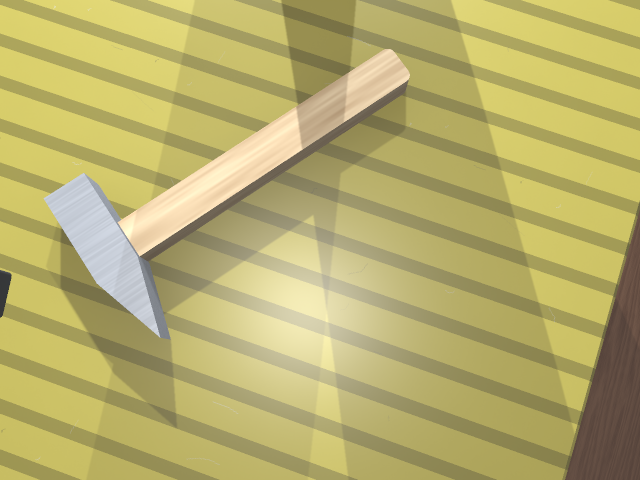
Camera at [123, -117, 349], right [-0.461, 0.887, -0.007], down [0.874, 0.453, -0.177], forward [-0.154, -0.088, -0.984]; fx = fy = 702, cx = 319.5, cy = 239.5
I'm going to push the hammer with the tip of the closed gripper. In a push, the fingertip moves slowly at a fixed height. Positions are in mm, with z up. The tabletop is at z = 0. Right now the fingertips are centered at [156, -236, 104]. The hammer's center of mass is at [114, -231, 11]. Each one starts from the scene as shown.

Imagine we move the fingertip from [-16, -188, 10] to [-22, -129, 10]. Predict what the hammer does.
It slides, and turns clockwise by about 10° (seen from above).

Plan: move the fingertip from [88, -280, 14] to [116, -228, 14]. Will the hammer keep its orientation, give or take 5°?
Yes.

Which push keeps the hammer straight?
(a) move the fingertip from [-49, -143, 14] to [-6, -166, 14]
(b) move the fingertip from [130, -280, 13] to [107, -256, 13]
(a)

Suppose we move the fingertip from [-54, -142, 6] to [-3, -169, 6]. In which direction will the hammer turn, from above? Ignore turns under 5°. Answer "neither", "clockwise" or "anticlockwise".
neither

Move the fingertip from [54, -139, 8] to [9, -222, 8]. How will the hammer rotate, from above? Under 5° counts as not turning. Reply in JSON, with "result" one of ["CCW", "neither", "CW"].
{"result": "CCW"}

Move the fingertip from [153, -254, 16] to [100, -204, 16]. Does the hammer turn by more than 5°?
Yes

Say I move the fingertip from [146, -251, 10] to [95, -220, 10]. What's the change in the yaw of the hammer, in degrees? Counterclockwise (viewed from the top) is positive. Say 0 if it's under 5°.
0
